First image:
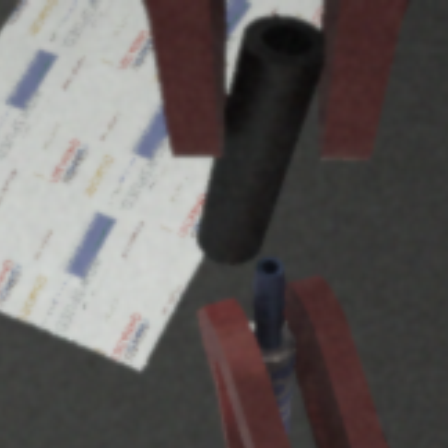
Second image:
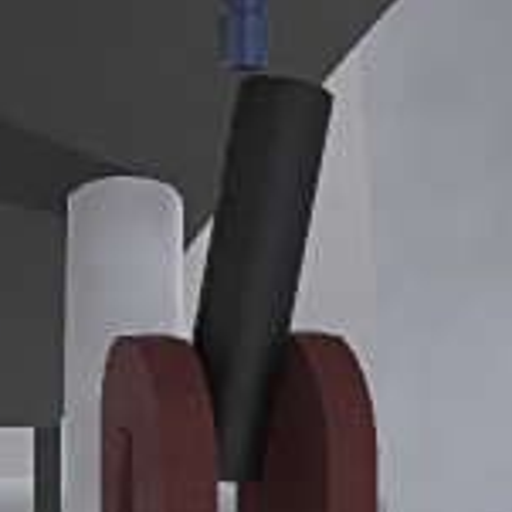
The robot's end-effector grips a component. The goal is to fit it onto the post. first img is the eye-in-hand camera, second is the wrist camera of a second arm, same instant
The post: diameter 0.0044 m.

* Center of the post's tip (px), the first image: (270, 267)
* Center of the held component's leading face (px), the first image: (228, 240)
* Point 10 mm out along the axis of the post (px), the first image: (271, 220)
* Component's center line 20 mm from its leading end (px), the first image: (257, 138)
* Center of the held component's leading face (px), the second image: (287, 86)
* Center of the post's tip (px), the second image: (245, 68)
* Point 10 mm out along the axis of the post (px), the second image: (244, 184)
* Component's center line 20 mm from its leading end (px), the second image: (246, 304)
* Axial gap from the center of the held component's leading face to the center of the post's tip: 0.8 mm
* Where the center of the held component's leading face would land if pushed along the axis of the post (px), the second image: (287, 77)
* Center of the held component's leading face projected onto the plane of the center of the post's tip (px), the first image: (229, 244)
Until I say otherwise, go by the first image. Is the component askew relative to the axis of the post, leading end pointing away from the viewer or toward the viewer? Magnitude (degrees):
0°
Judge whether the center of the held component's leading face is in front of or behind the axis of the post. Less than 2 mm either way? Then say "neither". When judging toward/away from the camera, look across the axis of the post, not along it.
Behind
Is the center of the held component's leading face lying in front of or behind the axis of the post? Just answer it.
Behind
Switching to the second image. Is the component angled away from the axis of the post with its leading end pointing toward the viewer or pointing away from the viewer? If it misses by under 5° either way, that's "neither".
neither
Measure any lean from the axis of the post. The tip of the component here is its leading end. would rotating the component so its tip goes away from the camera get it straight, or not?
no
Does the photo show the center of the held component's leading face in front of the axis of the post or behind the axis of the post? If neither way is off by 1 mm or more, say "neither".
Behind
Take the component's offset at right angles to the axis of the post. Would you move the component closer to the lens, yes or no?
Yes
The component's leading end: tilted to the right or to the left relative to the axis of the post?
Right
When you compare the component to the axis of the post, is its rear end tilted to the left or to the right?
Left
